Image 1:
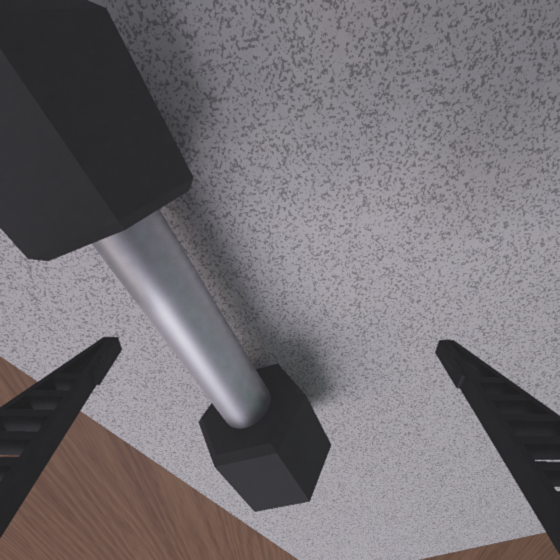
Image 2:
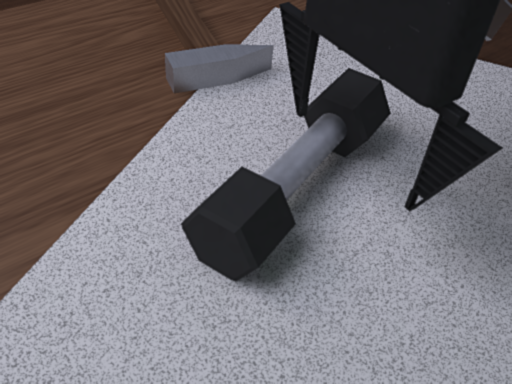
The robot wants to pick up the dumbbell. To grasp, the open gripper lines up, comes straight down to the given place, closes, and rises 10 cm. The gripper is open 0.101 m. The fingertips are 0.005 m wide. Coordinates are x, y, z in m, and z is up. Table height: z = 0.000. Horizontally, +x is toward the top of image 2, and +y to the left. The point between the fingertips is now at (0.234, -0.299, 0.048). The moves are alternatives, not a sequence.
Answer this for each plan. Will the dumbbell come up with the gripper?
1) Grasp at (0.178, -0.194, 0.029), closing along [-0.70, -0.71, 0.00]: No
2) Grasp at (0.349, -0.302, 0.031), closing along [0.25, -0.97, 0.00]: No
